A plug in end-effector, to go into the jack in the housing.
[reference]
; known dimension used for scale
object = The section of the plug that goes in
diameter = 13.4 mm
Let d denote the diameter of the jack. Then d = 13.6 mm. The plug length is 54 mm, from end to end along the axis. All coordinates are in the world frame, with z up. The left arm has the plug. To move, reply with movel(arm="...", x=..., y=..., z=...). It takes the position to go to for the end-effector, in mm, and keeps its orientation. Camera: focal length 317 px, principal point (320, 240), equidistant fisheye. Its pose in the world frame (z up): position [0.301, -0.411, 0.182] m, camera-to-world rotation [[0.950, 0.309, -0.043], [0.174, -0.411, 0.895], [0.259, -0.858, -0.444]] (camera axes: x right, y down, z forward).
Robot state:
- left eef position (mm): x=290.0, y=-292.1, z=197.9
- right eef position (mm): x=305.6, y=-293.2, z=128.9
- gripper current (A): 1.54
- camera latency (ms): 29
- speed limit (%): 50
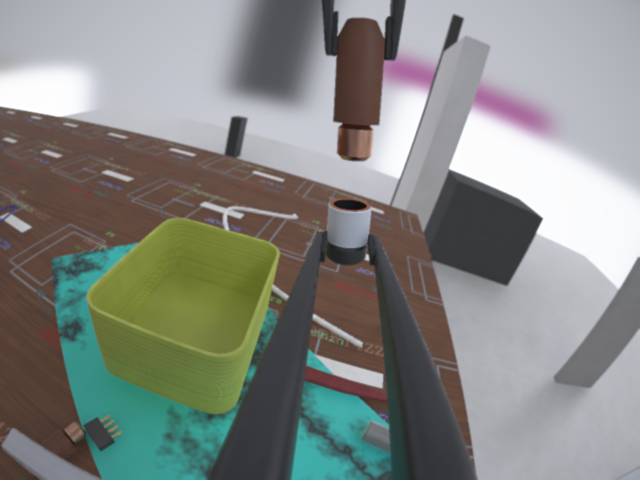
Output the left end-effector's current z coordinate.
197.9
